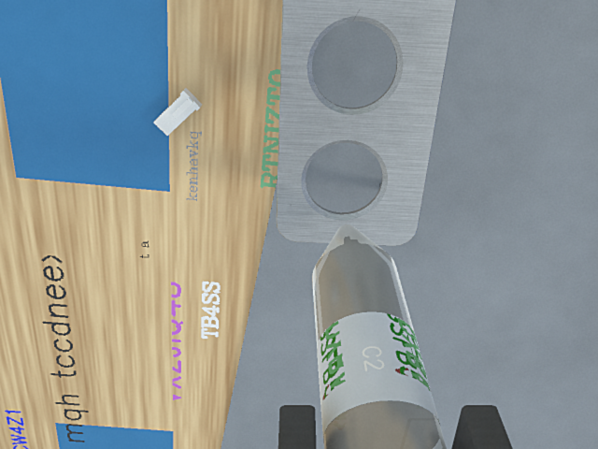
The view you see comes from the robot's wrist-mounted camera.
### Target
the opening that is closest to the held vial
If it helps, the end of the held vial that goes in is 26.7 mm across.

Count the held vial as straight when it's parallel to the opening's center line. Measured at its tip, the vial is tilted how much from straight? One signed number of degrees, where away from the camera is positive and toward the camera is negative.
-8°
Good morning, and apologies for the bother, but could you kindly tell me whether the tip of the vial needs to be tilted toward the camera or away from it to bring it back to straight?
Away
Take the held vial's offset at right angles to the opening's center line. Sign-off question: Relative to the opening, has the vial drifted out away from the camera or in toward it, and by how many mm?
Out away from the camera, 12.9 mm
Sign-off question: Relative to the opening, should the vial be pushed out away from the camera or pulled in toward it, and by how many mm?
In toward the camera, 12.9 mm
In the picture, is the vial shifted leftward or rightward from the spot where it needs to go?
It's shifted leftward.
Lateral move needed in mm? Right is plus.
2.4 mm
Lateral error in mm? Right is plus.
-2.4 mm
